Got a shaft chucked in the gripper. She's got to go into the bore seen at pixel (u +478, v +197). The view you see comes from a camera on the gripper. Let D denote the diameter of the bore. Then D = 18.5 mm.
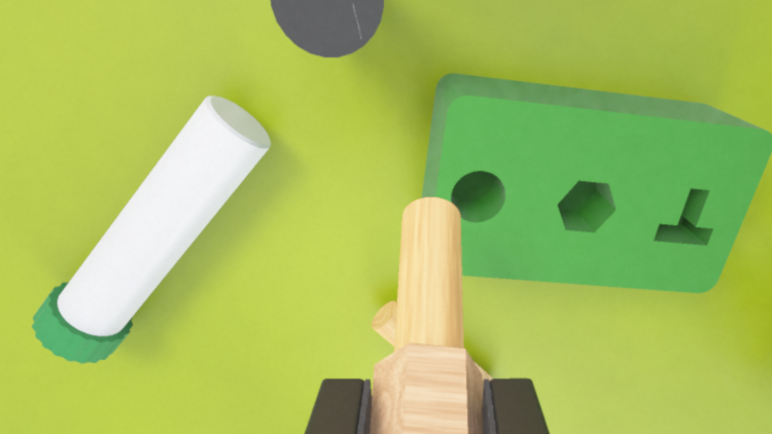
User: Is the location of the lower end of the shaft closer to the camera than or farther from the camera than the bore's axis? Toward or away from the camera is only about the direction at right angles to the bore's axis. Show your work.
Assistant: Leading end at (431, 218), bore at (478, 197)
Gap along the axis ≈ 41.5 mm
Pushed straight in, it lands at (420, 166)
Its miss has a component of 47.1 px closer to the camera
Scale that way ≈ 2.86 px/mm
Offset = 47.1 / 2.86 = 16.5 mm
Final answer: Closer
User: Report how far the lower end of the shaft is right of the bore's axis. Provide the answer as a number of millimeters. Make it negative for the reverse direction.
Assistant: -14.8
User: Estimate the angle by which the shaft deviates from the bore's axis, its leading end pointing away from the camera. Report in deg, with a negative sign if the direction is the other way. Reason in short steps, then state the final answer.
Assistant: Leading end at (431, 218)
50 mm back along its center line: (428, 397)
If it were straight, that would be at (454, 327)
The difference has a component of 73.3 px farther from the camera
At about 4.16 px/mm, that's 73.3 / 4.16 = 17.6 mm
Its tail end leans asin(17.6 / 50) = 21° that way, so its leading end points closer to the camera
Final answer: -21
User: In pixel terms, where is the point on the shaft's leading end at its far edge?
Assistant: (440, 236)
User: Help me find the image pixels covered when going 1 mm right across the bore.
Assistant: 3.0
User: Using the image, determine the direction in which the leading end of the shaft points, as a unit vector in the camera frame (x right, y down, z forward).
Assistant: [0.02, -0.78, 0.62]
